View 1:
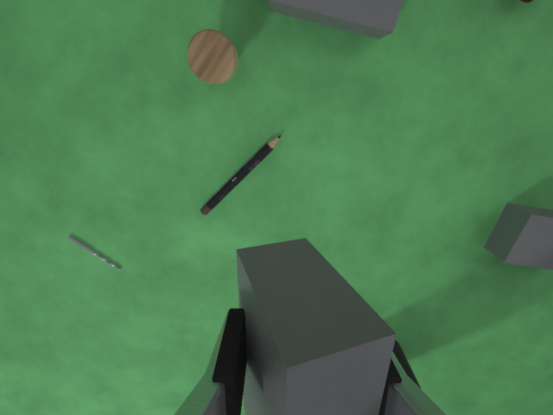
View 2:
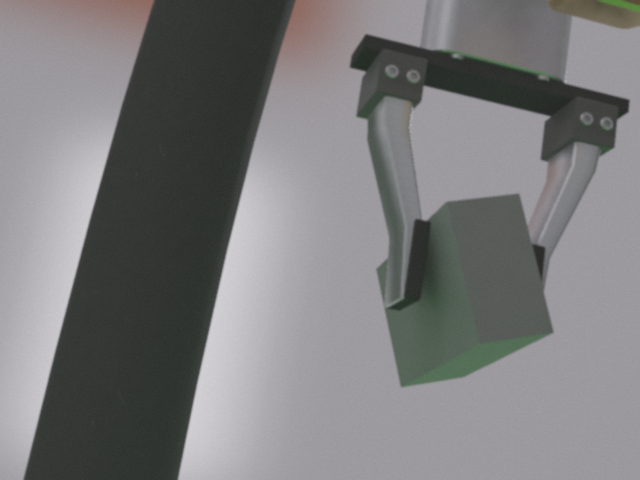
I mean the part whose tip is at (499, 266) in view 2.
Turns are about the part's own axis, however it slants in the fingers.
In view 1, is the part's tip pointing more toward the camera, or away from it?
toward
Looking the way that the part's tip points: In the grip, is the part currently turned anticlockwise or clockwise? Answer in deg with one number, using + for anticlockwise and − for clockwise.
-19
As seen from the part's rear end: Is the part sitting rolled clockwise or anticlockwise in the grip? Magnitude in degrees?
clockwise, 19 degrees
